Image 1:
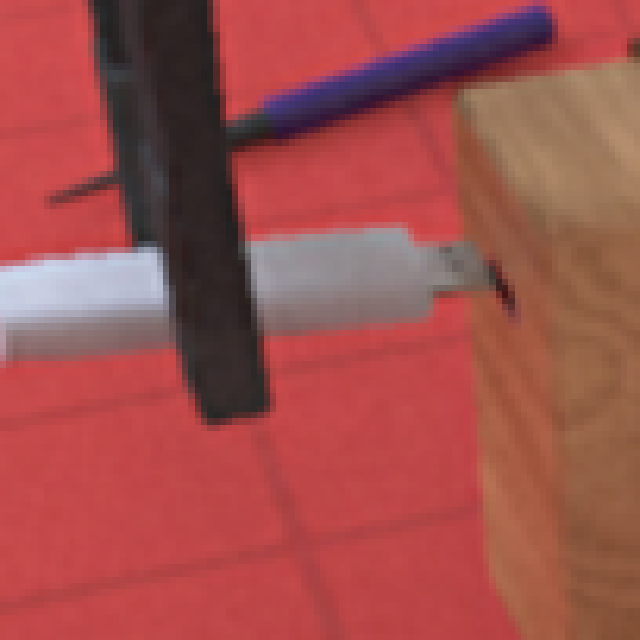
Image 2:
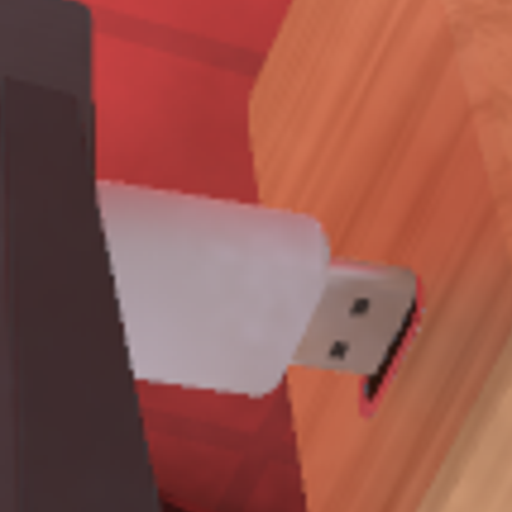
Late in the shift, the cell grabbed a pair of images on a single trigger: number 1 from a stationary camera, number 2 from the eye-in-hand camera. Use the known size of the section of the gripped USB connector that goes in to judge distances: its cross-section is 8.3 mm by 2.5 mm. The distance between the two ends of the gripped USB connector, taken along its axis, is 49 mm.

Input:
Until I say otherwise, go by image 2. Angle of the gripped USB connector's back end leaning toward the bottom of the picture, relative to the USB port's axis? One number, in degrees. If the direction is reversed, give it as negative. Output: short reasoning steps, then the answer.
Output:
Tip at [393, 323]
10 mm back along its center line: [247, 300]
If it were straight, that would be at [244, 288]
The difference has a component of 11.2 px toward the bottom of the picture
At about 16.15 px/mm, that's 11.2 / 16.15 = 0.7 mm
Its back end leans asin(0.7 / 10) = 4° that way, so its tip points toward the top of the picture
Answer: 4

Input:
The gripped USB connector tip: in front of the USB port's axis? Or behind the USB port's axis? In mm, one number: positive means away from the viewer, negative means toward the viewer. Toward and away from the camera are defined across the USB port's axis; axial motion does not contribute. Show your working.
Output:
Image 2: tip at [393, 323], USB port at [390, 347]
Image 1: tip at [482, 265], USB port at [503, 289]
Let g be the gap along the axis, d the offset away from image 2's camera, and s the offset downward in image 2
s ≈ -1.6 mm
In image 2 it looks 0.2 mm out along the axis: 0.94 g + 0.34 d = 0.2
In image 1 it looks -2.7 mm across the axis (down is positive): 1.0 d - 0.08 s = -2.7
Solving: g = 1.2 mm, d = -2.8 mm
Answer: -2.8

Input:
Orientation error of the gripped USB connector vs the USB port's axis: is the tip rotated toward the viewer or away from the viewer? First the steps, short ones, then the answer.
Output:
If it were straight, the gripped USB connector would be seen about 70° from end-on
It's seen about 65° from end-on
Its back end leans 70 - 65 = 5° toward the viewer, so its tip points away from the viewer
Answer: Away
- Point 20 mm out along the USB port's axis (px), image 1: [310, 329]
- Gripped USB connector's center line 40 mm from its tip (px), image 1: [85, 307]
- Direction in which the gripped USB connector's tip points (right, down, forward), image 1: [0.92, -0.13, 0.36]
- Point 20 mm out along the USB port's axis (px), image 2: [94, 279]
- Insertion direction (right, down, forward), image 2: [0.93, 0.25, 0.28]
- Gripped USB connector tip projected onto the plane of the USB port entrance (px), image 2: [411, 327]
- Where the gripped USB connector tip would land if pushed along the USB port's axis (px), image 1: [493, 263]
